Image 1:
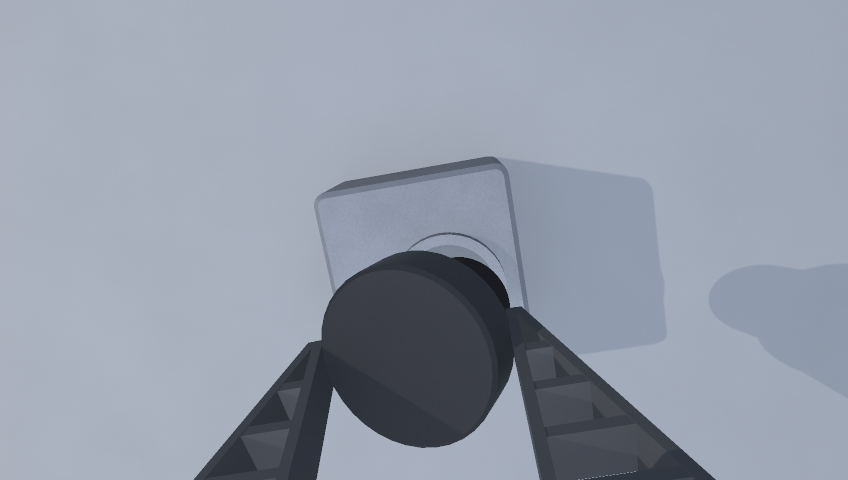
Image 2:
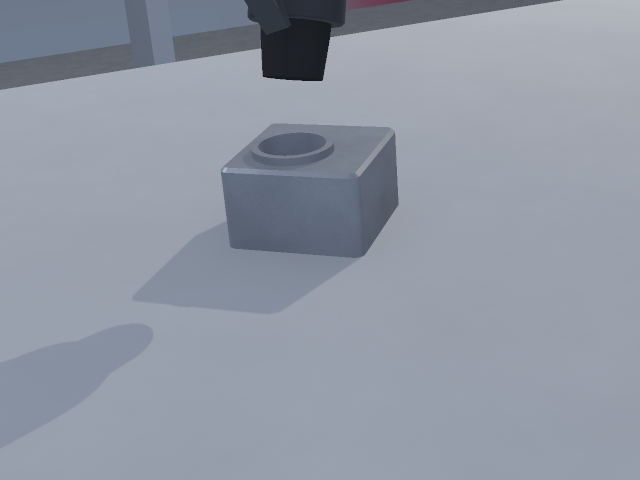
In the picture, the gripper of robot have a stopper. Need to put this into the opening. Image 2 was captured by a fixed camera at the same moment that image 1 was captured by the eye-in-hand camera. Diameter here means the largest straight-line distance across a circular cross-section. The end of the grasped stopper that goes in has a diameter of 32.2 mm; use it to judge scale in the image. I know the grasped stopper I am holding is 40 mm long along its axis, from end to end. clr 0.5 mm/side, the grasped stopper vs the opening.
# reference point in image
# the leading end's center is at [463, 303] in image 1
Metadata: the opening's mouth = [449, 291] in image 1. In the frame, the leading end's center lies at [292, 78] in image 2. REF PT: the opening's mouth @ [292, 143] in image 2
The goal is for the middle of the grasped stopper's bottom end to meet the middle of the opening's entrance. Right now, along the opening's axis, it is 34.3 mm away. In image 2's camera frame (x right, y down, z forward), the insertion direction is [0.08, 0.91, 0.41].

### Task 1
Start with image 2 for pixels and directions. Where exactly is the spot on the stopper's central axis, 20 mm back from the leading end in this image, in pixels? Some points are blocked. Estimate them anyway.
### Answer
[295, 34]
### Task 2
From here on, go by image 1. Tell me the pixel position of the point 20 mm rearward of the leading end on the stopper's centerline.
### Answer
[436, 328]
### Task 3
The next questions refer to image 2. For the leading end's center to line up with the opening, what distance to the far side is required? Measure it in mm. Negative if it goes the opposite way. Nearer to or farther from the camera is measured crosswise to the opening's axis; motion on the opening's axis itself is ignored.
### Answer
+7
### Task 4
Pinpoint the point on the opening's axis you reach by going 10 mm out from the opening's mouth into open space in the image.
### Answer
[290, 124]
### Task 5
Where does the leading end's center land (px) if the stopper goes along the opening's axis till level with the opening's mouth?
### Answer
[299, 148]
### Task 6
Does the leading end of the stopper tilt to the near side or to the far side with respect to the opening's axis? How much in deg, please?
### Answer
19° to the near side
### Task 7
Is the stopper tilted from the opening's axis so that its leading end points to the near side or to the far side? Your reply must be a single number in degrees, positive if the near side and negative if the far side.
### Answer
+19
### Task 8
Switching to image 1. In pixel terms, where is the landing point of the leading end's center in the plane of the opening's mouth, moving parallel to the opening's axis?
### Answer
[462, 273]
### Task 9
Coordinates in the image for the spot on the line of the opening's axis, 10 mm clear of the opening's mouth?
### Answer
[448, 299]
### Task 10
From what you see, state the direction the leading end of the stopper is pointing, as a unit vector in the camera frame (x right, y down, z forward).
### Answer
[0.40, -0.23, 0.89]
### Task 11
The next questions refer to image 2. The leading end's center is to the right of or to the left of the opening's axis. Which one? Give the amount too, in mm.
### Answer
3 mm right
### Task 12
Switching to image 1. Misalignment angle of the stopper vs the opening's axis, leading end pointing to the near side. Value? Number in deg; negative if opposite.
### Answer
+3
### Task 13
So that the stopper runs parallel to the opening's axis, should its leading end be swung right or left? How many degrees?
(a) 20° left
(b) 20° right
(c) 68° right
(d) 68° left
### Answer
a
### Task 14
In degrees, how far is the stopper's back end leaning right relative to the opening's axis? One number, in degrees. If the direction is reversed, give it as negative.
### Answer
-20
